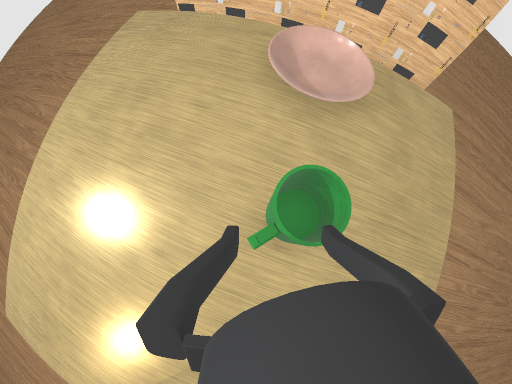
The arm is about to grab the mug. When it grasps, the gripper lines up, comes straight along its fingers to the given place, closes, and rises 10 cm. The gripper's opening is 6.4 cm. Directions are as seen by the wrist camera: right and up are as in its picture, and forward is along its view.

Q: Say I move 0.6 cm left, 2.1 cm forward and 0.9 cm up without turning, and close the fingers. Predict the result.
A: It's held firmly, and lifts cleanly.

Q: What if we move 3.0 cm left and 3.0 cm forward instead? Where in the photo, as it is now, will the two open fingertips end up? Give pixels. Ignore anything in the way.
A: (208, 228) and (280, 229)

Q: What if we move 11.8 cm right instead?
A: (380, 230) and (430, 226)
